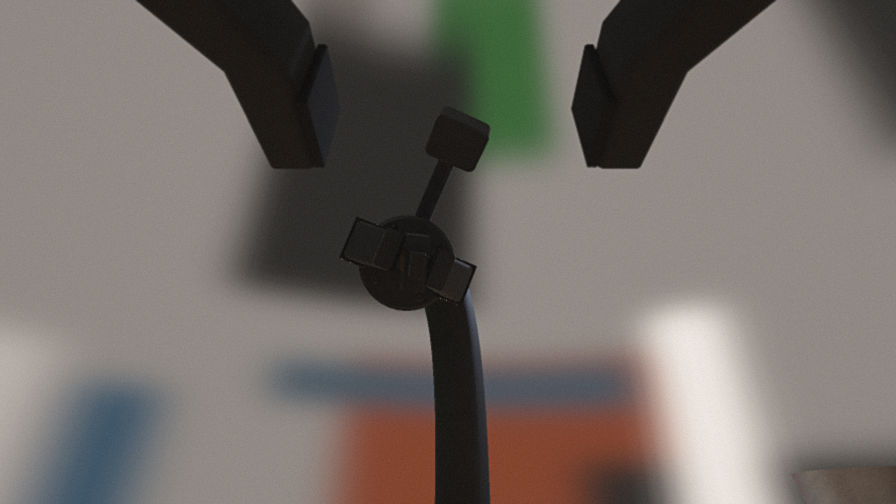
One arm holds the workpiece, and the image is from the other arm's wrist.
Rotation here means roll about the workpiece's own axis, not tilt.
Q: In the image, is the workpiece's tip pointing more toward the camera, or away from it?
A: toward

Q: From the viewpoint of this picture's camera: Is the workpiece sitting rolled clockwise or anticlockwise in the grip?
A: anticlockwise

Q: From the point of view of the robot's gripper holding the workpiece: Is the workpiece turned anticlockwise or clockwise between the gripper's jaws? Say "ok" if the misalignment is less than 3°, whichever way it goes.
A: clockwise

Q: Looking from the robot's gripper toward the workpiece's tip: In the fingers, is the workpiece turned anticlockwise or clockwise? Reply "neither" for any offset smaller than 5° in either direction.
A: clockwise

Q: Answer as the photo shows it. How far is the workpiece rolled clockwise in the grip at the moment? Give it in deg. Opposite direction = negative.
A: -16
